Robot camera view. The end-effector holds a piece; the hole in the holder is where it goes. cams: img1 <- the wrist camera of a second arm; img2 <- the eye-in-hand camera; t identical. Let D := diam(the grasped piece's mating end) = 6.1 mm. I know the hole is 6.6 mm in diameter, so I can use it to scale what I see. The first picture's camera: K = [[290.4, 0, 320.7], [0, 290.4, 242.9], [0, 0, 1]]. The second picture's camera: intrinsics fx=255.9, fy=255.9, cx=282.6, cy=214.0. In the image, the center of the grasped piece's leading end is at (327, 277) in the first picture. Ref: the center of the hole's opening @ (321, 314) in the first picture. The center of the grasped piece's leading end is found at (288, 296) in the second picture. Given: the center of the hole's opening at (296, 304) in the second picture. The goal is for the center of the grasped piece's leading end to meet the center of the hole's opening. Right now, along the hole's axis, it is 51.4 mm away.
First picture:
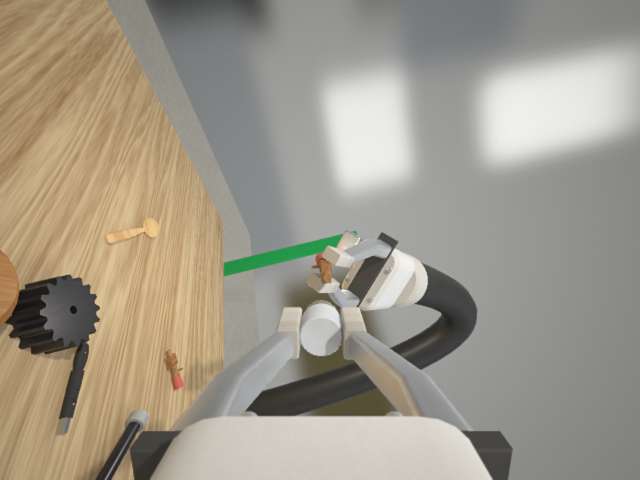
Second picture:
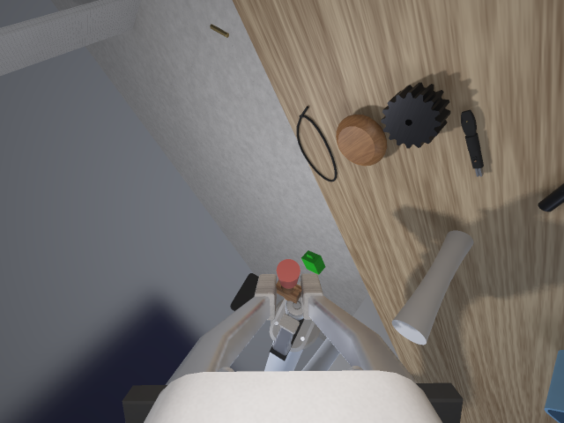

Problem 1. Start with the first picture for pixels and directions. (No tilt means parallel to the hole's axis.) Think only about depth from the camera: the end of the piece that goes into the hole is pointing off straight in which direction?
Away from the camera

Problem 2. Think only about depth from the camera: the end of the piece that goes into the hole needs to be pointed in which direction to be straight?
Toward the camera

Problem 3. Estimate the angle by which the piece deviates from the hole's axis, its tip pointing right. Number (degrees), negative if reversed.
4.7

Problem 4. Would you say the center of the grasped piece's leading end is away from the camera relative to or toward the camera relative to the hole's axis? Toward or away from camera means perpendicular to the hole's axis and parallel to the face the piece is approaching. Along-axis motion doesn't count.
Toward
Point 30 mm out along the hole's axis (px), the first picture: (321, 294)
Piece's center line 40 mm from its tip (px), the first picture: (322, 261)
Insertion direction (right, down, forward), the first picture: [0.00, 0.20, -0.98]
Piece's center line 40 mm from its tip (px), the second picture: (288, 275)
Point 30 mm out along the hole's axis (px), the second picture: (297, 298)
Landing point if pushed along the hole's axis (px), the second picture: (289, 307)
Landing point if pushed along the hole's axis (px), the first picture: (329, 307)
